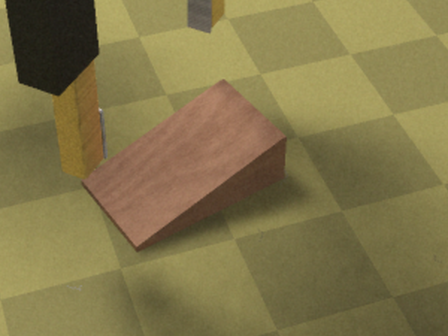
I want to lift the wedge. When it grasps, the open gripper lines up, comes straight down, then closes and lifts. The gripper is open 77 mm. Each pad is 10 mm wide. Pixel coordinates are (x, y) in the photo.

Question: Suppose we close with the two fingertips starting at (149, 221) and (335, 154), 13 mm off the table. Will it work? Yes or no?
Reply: No
